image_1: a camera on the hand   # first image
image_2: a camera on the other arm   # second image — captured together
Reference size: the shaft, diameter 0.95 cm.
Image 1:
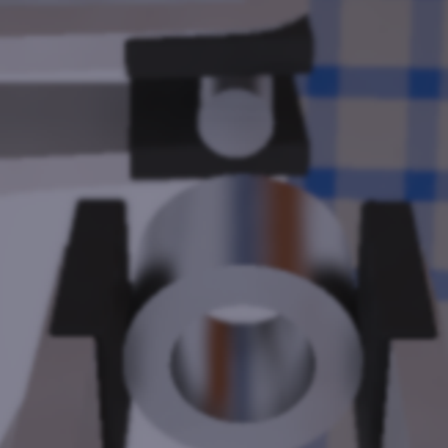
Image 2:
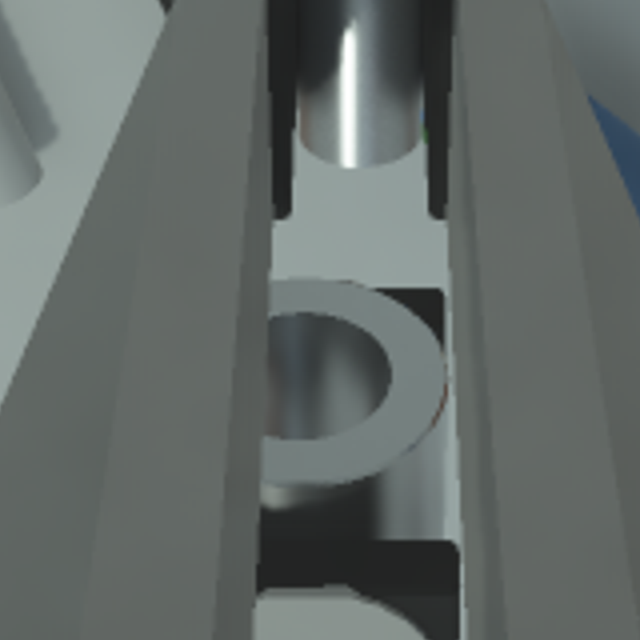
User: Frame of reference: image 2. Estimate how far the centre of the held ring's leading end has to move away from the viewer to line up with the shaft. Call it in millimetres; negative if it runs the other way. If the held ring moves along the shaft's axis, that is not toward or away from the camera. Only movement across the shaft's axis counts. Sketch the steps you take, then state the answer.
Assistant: Image 2: leading end at (301, 373), shaft at (360, 128)
Image 1: leading end at (243, 268), shaft at (235, 123)
Let g be the gap along the axis, d the offset away from image 2's camera, and s the offset to the right in image 2
s ≈ -4.8 mm
In image 2 it looks 20.3 mm out along the axis: 0.8 g - 0.6 d - 0.01 s = 20.3
In image 1 it looks 1.3 mm across the axis (right is positive): 1.0 d = 1.3
Solving: g = 26.3 mm, d = 1.3 mm
Answer: -1.3
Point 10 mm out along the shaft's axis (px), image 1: (234, 161)
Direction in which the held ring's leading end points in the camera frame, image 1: [0.01, -0.56, 0.83]
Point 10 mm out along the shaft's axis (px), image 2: (360, 231)
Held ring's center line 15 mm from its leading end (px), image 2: (304, 500)
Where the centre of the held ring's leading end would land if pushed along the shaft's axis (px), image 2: (296, 119)
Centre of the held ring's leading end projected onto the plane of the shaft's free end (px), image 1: (244, 157)
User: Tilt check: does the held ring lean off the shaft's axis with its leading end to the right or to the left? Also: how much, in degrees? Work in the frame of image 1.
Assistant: 0°
